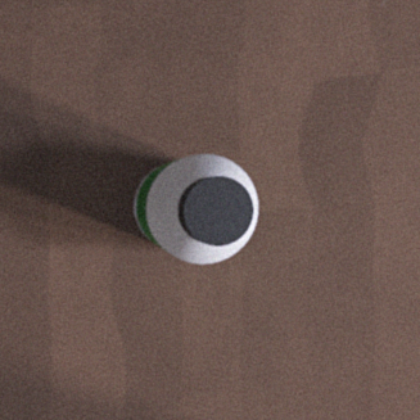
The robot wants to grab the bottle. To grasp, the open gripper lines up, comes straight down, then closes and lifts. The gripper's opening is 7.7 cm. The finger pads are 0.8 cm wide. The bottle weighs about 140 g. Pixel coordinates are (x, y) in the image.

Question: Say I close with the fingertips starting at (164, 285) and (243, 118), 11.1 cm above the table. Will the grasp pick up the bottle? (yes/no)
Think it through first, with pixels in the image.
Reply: Way in: clear.
The fingers overlap it by 2.0 cm from their tips.
Width at the pads: 2.7 cm
Once gripped, the pads press on it head-on.
Weight: about 140 g
Center of mass: (191, 208), 0.4 cm horizontally from the middle of where it's gripped
The pads can hold that.
Answer: yes
